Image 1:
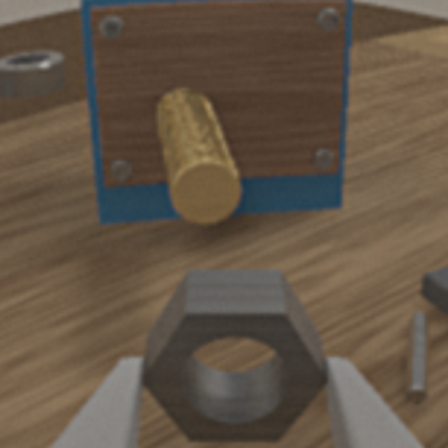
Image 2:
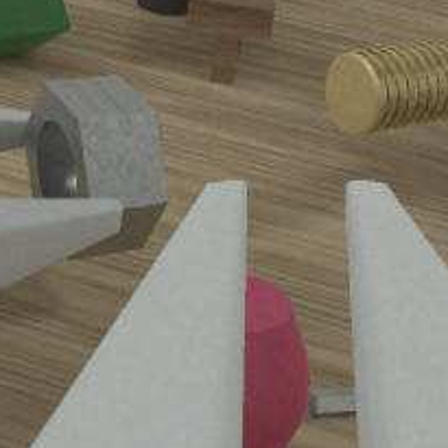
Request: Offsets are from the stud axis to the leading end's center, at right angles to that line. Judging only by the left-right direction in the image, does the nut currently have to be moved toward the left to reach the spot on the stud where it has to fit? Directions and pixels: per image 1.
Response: No

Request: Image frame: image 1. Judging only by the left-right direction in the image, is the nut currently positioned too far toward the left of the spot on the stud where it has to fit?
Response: Yes

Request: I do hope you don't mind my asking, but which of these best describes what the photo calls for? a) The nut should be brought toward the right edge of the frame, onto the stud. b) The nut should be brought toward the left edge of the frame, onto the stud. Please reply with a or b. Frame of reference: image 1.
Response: a

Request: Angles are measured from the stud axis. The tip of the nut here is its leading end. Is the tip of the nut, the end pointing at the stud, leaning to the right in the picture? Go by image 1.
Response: Yes

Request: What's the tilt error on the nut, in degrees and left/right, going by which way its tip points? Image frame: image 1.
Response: 7.2° right

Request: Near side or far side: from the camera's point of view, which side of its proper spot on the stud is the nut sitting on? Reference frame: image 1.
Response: Far side
